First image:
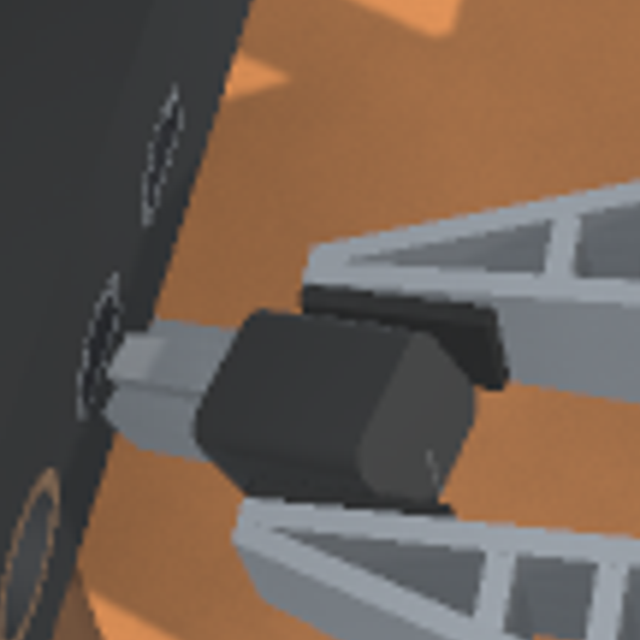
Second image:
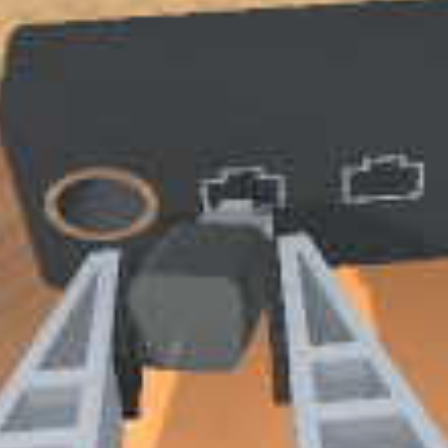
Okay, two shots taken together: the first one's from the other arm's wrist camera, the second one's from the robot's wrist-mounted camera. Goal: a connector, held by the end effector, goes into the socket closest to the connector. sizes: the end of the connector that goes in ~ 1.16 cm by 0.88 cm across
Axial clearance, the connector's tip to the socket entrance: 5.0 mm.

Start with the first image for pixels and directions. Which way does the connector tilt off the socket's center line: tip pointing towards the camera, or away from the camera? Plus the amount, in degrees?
away, 35°
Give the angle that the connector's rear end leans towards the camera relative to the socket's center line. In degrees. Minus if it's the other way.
+35
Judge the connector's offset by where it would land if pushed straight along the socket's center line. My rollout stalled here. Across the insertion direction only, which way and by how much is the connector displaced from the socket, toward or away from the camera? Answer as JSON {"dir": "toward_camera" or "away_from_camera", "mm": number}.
{"dir": "away_from_camera", "mm": 3}
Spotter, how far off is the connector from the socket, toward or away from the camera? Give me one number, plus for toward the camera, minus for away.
-3 mm
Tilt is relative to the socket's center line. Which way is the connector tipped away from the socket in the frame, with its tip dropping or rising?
dropping
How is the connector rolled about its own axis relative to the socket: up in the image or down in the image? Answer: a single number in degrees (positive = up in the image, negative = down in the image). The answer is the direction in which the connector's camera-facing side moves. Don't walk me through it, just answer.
0
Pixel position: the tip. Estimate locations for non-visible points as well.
(145, 382)
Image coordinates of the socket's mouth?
(98, 348)
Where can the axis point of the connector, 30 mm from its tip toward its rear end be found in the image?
(372, 422)
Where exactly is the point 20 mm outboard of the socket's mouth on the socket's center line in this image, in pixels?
(290, 389)
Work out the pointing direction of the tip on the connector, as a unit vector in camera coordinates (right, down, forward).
[-0.78, -0.04, 0.63]
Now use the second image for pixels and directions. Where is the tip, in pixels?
(239, 231)
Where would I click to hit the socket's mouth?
(243, 194)
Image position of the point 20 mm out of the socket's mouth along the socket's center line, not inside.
(249, 295)
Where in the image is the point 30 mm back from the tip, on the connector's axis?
(195, 306)
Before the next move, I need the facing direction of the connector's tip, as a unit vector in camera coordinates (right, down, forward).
[0.13, -0.17, 0.98]
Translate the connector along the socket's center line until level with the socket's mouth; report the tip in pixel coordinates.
(237, 207)
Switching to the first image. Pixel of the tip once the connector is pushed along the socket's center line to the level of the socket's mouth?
(97, 372)
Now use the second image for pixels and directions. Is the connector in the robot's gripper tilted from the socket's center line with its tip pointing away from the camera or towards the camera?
away
